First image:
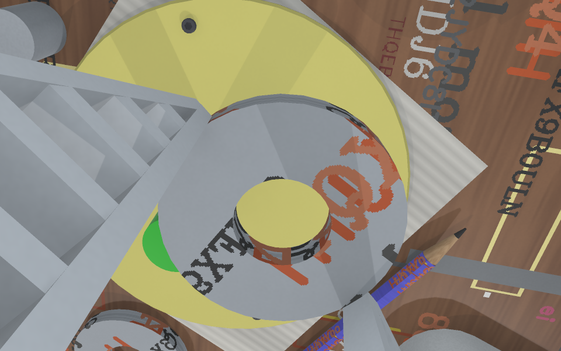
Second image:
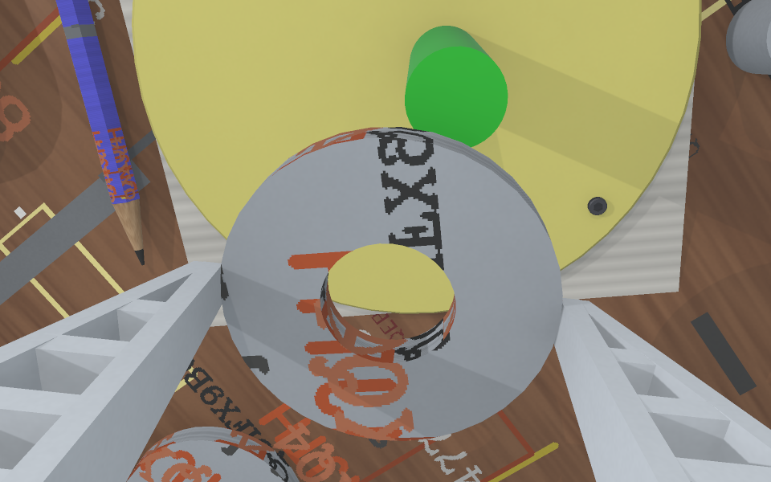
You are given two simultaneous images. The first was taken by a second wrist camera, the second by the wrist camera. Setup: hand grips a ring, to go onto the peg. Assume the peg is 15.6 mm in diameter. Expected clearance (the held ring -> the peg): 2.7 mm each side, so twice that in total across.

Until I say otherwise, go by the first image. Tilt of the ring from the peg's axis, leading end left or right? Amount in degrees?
2° left
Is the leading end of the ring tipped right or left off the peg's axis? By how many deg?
2° left
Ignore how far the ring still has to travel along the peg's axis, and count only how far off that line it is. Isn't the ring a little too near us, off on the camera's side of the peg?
Yes
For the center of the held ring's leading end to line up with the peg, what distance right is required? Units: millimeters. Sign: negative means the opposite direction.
-21.8
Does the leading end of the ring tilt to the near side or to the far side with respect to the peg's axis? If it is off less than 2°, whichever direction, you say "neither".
neither
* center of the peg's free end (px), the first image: (173, 245)
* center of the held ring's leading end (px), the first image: (282, 208)
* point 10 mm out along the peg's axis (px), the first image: (161, 269)
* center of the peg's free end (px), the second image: (456, 99)
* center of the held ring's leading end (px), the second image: (391, 285)
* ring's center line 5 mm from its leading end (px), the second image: (388, 299)
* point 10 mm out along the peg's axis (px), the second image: (459, 112)
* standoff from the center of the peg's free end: 4.8 mm
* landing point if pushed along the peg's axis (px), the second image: (392, 272)
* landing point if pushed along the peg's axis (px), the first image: (283, 199)
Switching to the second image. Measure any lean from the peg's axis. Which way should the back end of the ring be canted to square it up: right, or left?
It should be canted right.
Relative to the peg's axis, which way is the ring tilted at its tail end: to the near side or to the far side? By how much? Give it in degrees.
0°
